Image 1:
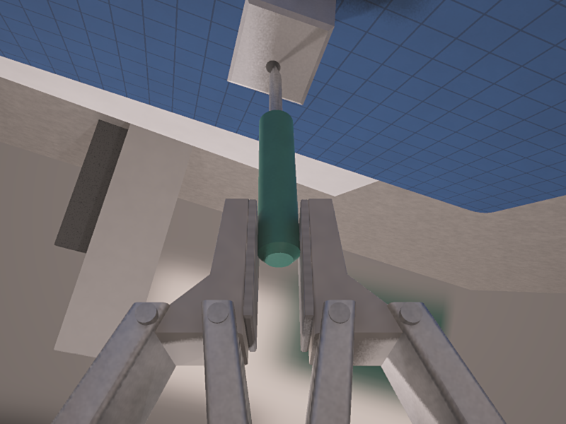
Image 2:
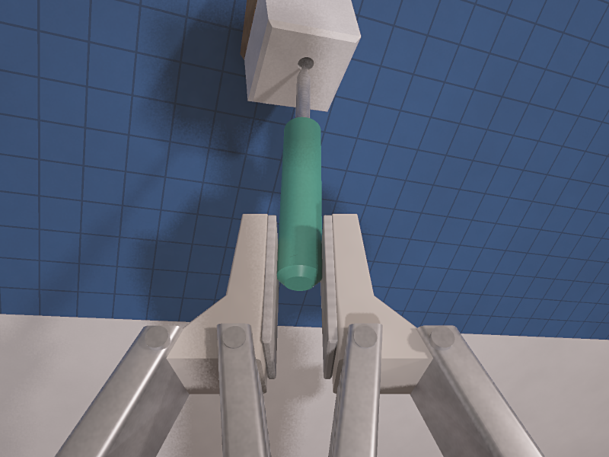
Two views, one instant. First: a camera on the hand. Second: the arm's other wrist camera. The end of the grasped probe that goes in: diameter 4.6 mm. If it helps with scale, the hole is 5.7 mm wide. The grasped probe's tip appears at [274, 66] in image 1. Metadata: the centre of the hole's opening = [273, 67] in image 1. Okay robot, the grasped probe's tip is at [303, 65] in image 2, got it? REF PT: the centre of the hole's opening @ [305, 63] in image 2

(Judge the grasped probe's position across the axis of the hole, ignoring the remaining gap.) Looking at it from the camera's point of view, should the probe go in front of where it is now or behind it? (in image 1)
behind
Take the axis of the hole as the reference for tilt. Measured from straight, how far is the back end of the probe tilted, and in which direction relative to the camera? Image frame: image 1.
2°, away from the camera
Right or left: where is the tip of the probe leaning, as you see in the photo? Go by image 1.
left
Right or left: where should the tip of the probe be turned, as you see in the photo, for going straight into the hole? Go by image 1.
right
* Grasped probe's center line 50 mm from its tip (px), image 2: [301, 172]
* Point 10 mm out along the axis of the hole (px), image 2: [309, 83]
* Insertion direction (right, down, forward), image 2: [-0.11, -0.86, 0.50]
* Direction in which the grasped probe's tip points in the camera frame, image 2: [0.02, -0.83, 0.56]
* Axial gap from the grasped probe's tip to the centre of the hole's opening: 0.2 mm
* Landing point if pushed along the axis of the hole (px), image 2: [303, 65]
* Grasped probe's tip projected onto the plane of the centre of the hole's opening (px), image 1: [274, 65]
